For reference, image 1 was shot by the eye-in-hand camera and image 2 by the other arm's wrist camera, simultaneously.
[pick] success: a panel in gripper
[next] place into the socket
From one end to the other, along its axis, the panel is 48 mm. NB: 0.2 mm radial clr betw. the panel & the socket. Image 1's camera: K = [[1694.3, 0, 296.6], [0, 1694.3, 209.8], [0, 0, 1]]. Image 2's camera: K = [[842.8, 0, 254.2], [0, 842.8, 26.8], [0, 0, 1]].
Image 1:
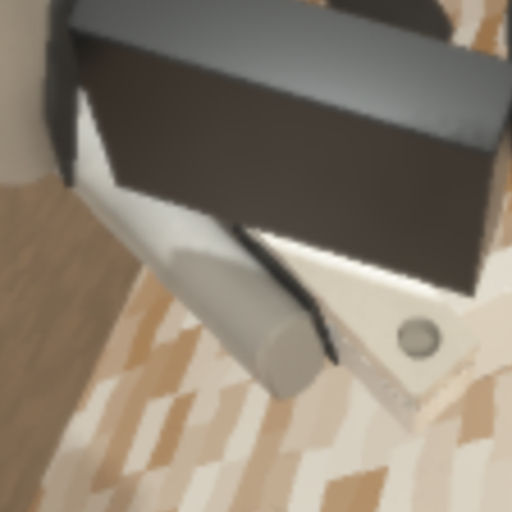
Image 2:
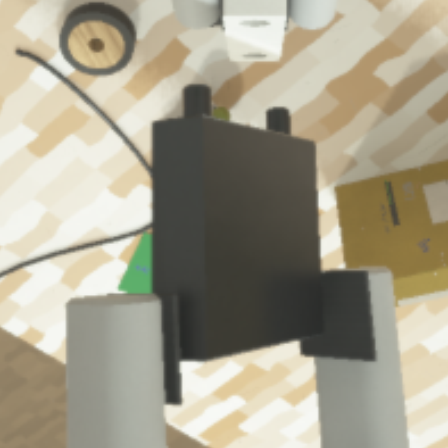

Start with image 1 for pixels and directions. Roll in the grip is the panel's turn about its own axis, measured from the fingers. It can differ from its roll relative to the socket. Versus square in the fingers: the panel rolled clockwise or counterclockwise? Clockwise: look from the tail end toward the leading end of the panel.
Clockwise

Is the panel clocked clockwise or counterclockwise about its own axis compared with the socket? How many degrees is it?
Counterclockwise, 28.9 degrees

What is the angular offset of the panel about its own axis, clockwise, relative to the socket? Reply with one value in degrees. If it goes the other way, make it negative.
-28.9

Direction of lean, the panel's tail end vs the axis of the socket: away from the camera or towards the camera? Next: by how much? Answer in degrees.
Away, 2.8 degrees
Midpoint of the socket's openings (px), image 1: (335, 250)
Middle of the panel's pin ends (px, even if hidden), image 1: (308, 224)
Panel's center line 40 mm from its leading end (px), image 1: (295, 79)
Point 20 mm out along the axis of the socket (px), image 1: (332, 198)
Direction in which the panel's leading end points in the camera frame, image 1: [0.04, 0.39, 0.92]
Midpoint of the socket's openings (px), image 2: (254, 41)
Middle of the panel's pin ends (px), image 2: (240, 98)
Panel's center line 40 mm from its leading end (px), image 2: (246, 303)
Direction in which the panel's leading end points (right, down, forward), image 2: [-0.03, -0.97, 0.26]
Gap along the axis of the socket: 12 mm
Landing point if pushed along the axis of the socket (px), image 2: (240, 39)
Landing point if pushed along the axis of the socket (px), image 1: (311, 255)
